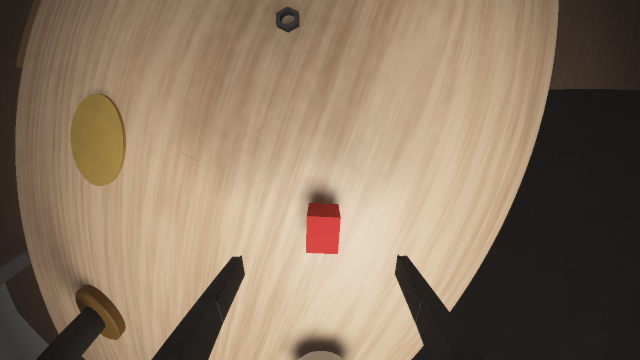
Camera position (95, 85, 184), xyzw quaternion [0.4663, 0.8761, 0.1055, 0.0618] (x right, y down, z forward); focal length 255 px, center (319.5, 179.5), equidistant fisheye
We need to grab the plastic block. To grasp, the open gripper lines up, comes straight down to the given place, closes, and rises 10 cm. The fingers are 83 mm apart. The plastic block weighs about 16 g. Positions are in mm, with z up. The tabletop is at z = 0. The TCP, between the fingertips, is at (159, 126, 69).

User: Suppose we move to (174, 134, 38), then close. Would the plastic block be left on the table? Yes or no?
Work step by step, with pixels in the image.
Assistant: Open fingertips: (256, 260) and (378, 259)
Their height above the table: 38 mm
Way in: clear.
Between the pads: nothing. They close 10 mm short of it.
Answer: Yes

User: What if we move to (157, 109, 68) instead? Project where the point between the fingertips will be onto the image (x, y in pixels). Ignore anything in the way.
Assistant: (294, 247)

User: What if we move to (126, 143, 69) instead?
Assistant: (382, 237)

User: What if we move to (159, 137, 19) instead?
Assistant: (333, 235)

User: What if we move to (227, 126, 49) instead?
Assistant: (267, 313)
